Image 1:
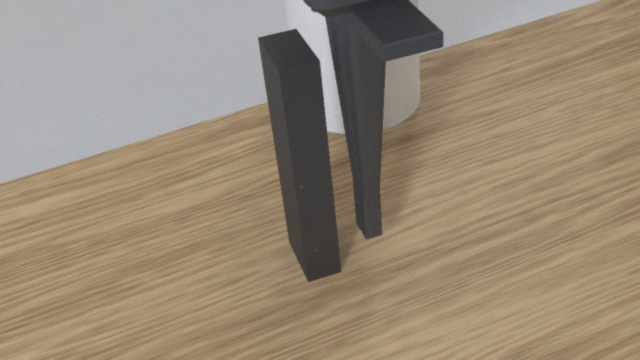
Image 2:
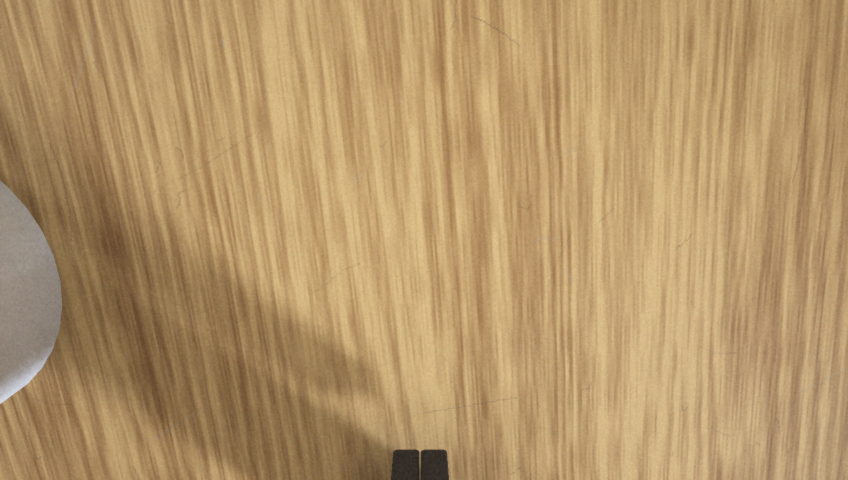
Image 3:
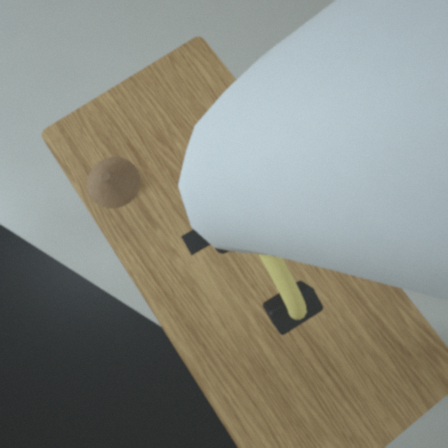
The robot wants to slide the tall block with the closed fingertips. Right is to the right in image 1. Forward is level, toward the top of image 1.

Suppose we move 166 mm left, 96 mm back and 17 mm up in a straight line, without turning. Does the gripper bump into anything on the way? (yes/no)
yes
